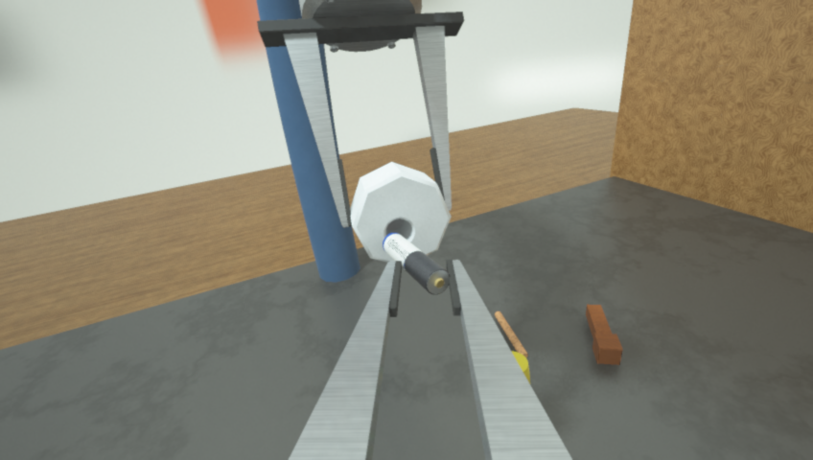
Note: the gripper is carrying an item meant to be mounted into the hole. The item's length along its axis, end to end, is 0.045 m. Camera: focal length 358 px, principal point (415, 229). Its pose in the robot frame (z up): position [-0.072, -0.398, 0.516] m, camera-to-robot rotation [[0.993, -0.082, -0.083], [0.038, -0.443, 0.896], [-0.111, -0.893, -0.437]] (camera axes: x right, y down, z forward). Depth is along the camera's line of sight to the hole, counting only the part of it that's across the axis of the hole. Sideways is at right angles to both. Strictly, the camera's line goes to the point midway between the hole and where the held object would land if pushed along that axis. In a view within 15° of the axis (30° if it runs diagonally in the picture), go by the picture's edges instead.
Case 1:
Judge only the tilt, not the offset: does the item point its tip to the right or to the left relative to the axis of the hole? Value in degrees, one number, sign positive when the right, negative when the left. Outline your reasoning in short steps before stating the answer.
Tip at (392, 242)
30 mm back along its center line: (421, 267)
If it were straight, that would be at (404, 271)
The difference has a component of 16.9 px to the right
At about 2.52 px/mm, that's 16.9 / 2.52 = 6.7 mm
Its back end leans asin(6.7 / 30) = 13° that way, so its tip points to the left
So: -13
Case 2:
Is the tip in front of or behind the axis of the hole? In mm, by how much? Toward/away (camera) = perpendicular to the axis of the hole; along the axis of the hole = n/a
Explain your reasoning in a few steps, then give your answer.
Tip at (392, 242), hole at (399, 232)
Gap along the axis ≈ 2.3 mm
Pushed straight in, it lands at (391, 241)
Its miss has a component of 4.7 px away from the viewer
Scale that way ≈ 1.93 px/mm
Offset = 4.7 / 1.93 = 2.4 mm
So: 2.4 mm behind
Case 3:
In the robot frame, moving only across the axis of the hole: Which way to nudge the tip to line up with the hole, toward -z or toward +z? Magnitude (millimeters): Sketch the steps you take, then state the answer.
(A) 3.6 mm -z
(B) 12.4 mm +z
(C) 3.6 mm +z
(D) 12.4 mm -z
Move to the right ≈ 5.2 mm, along [0.93, 0.27, 0.25]
Move away from the viewer ≈ -2.4 mm, along [0.26, 0.00, -0.97]
z: 5.2 × 0.25 + -2.4 × -0.97 = 3.6 mm
So: C
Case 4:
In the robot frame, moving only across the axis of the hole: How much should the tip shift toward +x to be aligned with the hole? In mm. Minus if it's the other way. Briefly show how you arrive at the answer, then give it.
Move to the right ≈ 5.2 mm, along [0.93, 0.27, 0.25]
Move away from the viewer ≈ -2.4 mm, along [0.26, 0.00, -0.97]
x: 5.2 × 0.93 + -2.4 × 0.26 = 4.2 mm
So: 4.2
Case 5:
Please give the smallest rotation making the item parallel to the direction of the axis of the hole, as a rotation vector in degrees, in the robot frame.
[-1, -1, -14]
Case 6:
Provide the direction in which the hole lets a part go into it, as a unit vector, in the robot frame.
[-0.26, 0.96, -0.07]
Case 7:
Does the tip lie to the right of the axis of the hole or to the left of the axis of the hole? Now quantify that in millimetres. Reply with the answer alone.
5.2 mm left
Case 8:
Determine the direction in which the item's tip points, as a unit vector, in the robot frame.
[-0.48, 0.87, -0.06]
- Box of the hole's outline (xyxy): [386, 219, 412, 245]
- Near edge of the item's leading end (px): (388, 234)
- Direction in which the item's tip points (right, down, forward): [-0.44, -0.30, 0.85]
